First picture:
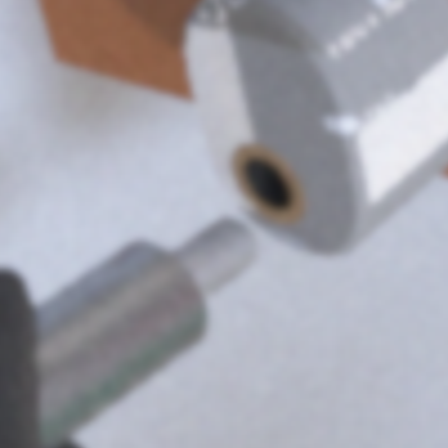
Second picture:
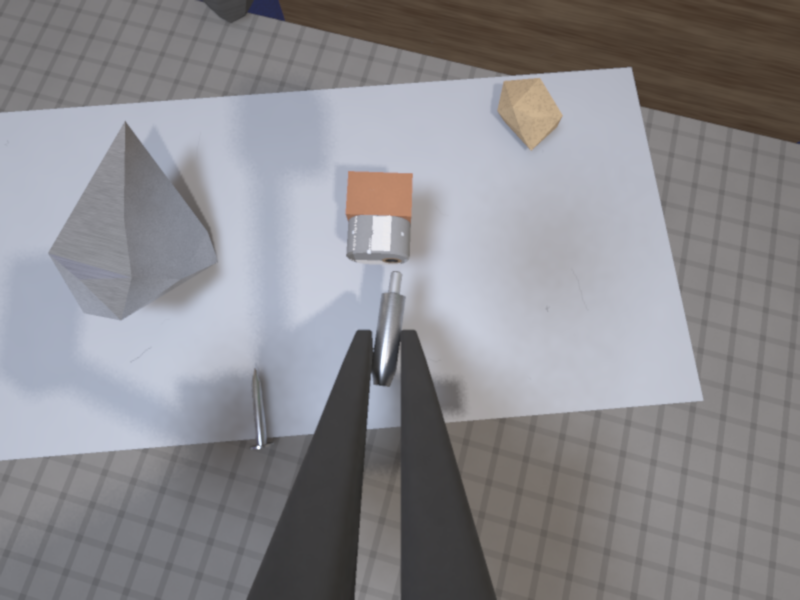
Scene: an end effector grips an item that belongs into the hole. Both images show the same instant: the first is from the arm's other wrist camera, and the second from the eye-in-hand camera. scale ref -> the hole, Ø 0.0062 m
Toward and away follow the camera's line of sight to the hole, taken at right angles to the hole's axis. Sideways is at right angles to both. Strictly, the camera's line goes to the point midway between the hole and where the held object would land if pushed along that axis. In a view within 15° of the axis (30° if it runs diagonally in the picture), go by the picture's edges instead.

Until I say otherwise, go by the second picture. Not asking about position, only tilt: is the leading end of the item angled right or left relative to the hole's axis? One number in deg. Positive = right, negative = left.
5

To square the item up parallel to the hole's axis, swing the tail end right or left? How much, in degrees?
right, 5°

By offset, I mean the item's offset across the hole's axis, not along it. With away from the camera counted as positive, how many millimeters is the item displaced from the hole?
-0.8 mm

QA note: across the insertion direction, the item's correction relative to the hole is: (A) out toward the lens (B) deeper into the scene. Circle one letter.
B

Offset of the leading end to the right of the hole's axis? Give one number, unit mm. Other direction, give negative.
2.5

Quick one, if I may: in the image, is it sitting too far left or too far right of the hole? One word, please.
right
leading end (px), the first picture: (241, 237)
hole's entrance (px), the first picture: (267, 183)
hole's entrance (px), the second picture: (391, 260)
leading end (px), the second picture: (396, 272)
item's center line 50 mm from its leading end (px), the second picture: (381, 383)
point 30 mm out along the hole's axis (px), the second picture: (389, 325)
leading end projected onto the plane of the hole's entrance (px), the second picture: (397, 260)
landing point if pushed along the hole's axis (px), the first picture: (278, 207)
